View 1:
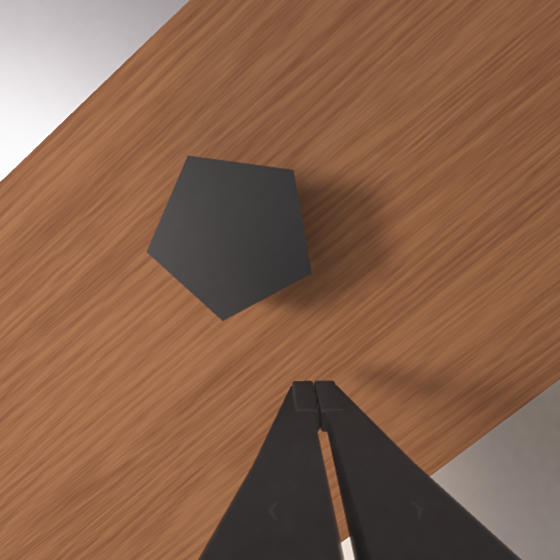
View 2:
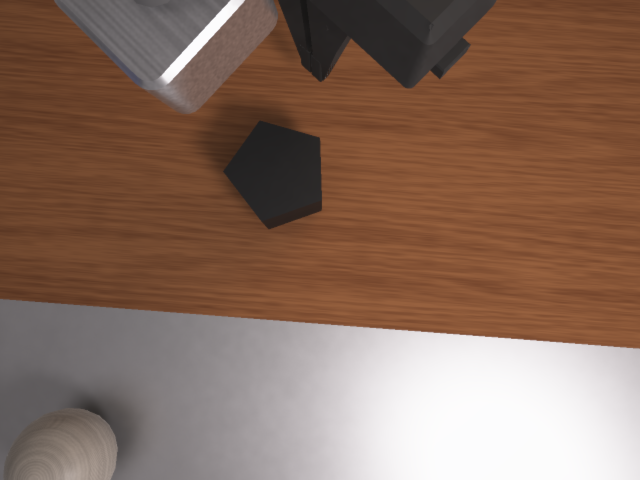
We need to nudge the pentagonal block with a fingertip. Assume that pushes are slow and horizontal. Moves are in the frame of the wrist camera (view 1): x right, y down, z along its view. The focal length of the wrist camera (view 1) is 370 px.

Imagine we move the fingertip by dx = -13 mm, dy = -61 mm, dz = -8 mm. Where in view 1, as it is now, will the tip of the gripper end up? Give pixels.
(276, 217)

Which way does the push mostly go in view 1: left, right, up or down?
up

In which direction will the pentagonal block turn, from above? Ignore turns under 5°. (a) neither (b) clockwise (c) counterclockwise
c
